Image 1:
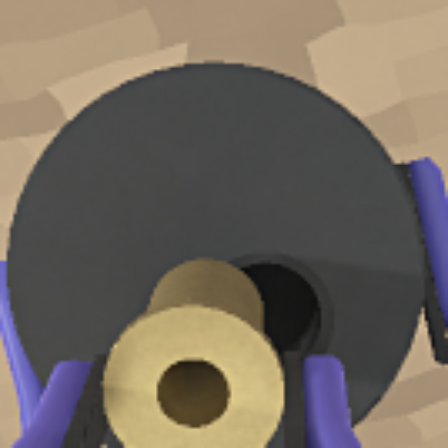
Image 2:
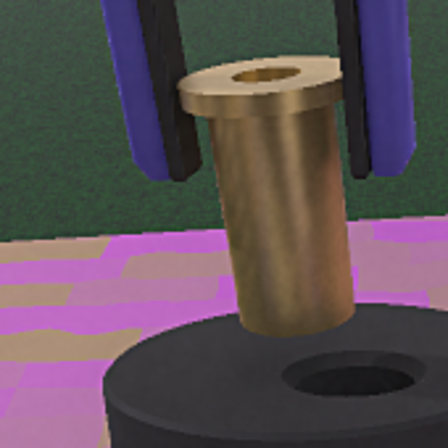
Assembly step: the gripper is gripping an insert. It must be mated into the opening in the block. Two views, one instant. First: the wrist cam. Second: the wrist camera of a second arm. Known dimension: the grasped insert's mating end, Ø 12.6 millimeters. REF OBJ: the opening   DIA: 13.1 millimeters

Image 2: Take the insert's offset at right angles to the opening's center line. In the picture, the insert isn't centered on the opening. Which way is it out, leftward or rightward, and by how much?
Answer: Leftward, 5.8 mm
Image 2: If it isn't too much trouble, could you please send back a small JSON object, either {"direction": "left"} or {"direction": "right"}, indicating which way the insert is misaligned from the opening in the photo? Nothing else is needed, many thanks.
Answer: {"direction": "left"}
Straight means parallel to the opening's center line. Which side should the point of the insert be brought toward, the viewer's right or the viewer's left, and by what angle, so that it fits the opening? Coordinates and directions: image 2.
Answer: The viewer's left, 3°
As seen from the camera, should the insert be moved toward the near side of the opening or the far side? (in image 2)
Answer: near
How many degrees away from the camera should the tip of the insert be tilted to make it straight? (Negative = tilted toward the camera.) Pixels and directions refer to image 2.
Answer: -7°
